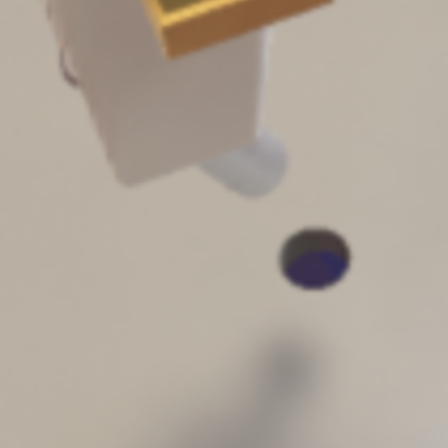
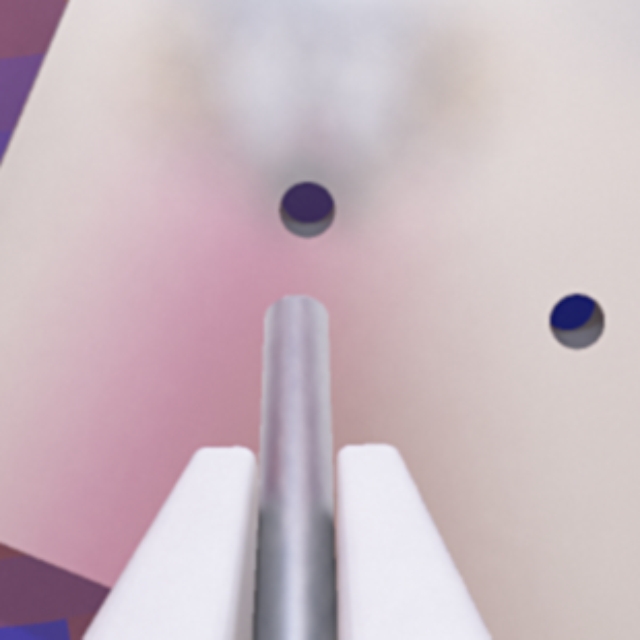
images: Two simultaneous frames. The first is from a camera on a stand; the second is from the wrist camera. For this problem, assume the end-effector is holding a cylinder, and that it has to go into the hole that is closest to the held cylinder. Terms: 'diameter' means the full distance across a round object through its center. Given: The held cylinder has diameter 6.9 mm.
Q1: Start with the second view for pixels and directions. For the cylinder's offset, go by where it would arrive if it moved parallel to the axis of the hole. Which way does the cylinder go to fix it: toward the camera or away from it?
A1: Toward the camera, 3.7 mm.

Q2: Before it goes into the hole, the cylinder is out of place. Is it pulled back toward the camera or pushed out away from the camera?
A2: Pushed out

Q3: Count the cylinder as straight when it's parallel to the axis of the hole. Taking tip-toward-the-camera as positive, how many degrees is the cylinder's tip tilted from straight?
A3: 24.6 degrees

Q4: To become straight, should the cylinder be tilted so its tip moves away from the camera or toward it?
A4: It should be tilted so its tip moves away from the camera.

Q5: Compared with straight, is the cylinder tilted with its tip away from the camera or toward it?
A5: It's tilted with its tip toward the camera.

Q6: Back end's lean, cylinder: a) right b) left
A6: a

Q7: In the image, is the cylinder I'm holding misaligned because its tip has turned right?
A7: No
